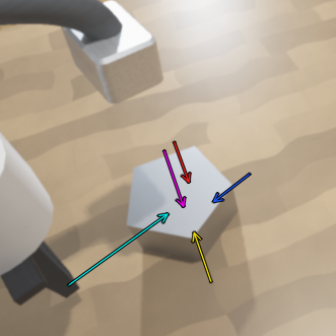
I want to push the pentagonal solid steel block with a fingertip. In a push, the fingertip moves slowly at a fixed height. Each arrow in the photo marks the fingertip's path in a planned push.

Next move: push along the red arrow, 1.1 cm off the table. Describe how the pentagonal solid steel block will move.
It slides, and turns clockwise by about 10° (seen from above).
